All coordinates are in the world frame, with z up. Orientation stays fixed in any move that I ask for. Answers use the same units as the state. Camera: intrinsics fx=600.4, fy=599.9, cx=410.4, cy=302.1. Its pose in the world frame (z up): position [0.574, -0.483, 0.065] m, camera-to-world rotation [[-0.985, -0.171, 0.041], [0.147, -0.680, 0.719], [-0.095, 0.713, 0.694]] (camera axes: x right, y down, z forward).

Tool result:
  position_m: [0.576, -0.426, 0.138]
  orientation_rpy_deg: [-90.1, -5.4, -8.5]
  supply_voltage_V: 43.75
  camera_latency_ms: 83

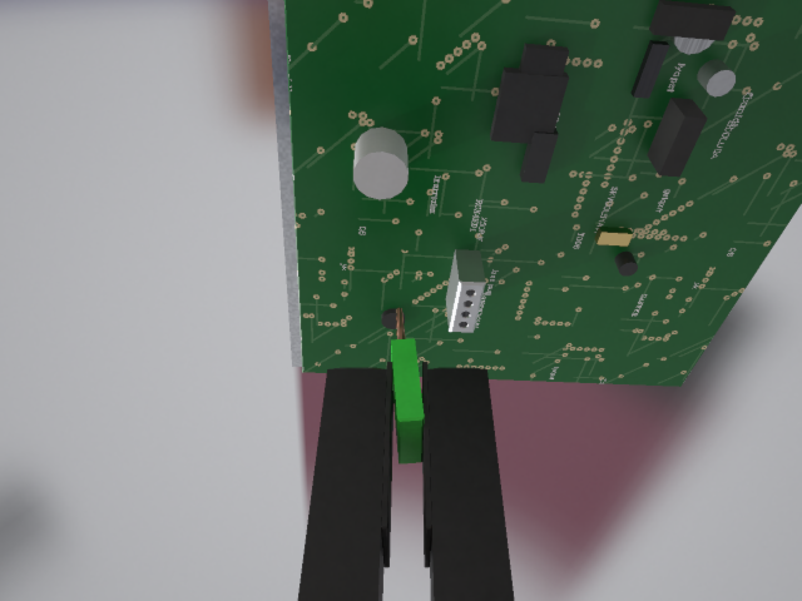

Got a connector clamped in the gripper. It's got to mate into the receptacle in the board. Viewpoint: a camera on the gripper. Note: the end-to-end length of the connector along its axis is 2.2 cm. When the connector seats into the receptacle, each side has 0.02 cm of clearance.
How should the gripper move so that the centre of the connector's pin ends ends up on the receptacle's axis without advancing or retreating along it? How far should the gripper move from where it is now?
[-0.011, 0.002, 0.000]
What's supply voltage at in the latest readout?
43.75 V
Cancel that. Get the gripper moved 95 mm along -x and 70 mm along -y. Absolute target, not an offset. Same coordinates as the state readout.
[0.481, -0.496, 0.138]
